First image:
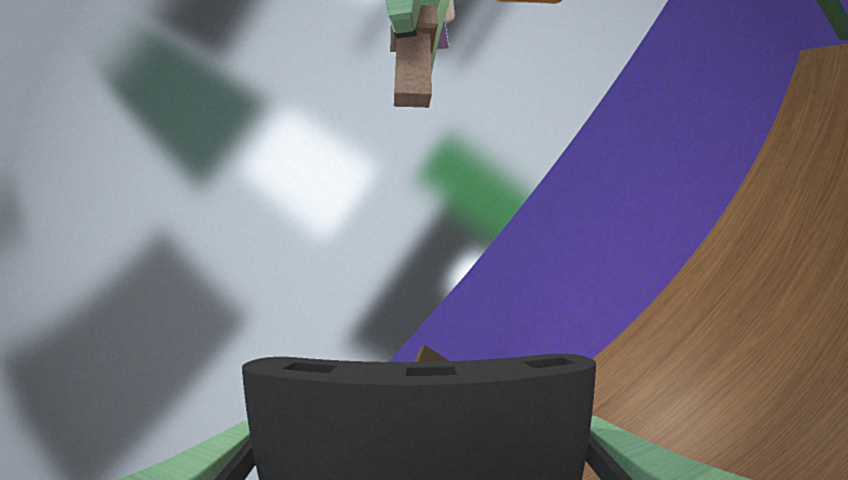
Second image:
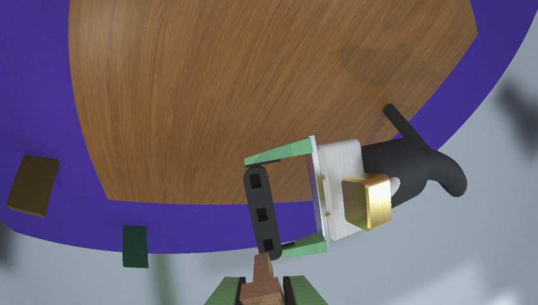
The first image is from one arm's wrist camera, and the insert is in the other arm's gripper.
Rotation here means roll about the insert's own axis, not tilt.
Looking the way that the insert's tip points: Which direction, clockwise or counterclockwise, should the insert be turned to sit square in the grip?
clockwise

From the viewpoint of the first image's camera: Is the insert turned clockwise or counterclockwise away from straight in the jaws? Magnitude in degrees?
15° clockwise

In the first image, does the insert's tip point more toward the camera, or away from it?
toward
